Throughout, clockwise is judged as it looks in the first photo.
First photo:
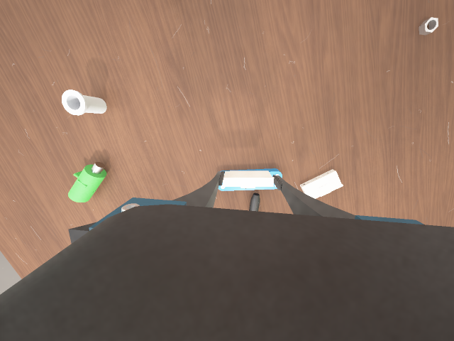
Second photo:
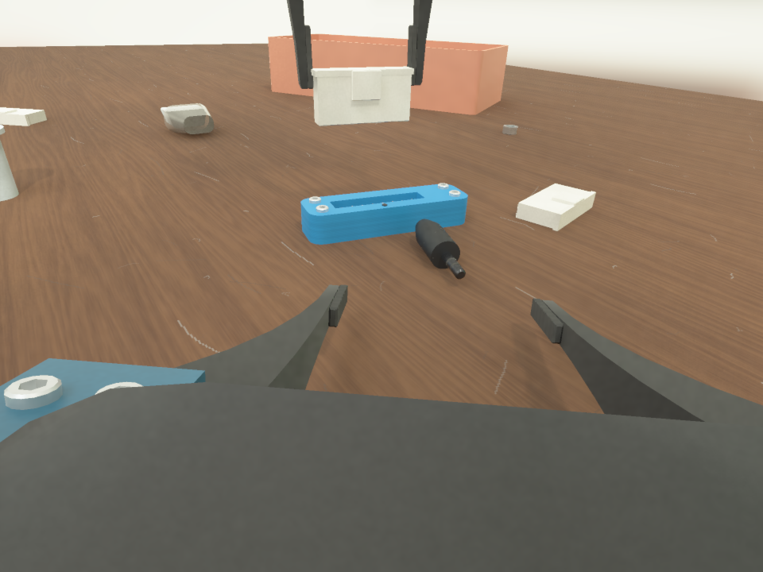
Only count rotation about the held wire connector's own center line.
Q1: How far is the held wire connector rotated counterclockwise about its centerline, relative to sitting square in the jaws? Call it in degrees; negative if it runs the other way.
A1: 4
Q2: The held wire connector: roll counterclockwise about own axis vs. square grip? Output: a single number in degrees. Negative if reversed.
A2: 4
